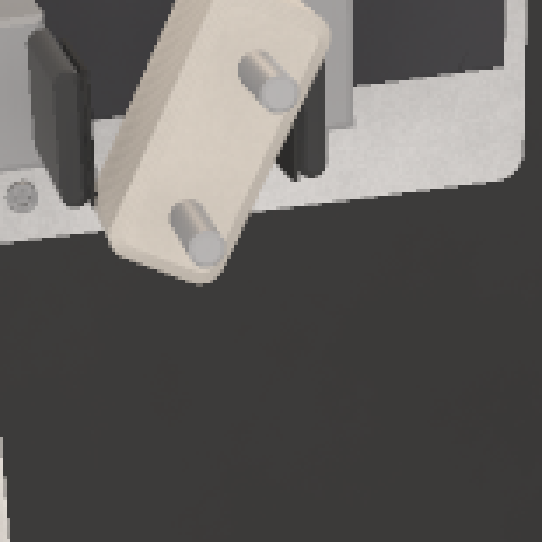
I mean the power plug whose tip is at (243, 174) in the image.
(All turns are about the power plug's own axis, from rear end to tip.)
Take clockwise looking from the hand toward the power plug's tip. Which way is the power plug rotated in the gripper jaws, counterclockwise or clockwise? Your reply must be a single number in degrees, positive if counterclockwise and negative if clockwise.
28
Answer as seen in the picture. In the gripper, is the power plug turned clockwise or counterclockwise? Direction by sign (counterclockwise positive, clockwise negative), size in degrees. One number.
-28
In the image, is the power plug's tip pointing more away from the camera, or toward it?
toward
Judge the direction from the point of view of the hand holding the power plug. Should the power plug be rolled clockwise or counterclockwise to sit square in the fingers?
clockwise
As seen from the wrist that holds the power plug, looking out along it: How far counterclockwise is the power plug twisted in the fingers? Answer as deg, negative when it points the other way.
28
